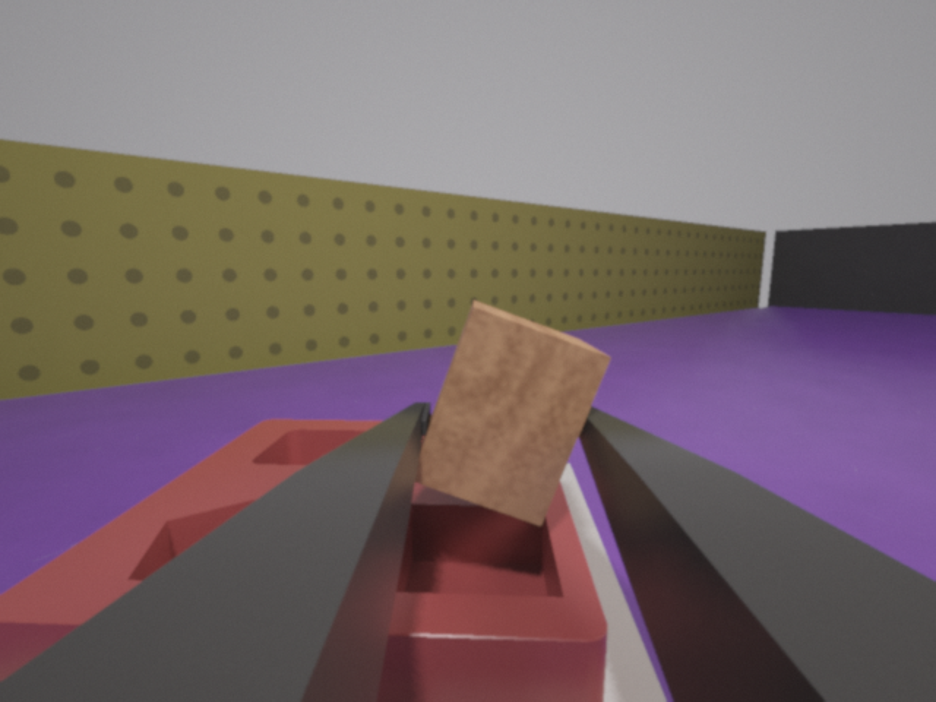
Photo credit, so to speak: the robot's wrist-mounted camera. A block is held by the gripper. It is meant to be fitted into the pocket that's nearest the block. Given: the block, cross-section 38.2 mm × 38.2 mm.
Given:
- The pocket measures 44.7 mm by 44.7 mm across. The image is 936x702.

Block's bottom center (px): (475, 475)
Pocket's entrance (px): (474, 542)
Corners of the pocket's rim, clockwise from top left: (411, 503), (543, 506), (563, 597), (381, 591)
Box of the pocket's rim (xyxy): [381, 503, 563, 597]
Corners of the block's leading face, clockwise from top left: (424, 434), (525, 470), (541, 526), (410, 480)
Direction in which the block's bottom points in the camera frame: [-0.34, 0.93, 0.14]
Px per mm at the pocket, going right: 3.4
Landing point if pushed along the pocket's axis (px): (475, 518)
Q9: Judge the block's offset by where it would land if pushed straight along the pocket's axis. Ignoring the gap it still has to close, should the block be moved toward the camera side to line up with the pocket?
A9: Yes
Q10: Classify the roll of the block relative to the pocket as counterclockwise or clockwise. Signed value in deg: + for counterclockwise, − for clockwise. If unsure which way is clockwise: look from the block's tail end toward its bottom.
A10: 2
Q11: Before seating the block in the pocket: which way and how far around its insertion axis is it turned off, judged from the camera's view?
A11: counterclockwise 2°
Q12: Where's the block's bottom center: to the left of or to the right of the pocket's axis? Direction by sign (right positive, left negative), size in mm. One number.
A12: 0.2
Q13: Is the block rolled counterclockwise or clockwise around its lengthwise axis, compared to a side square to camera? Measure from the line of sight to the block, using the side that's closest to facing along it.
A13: Counterclockwise
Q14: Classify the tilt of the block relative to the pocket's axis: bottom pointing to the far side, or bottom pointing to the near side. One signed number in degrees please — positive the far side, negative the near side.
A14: -1
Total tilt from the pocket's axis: 20°
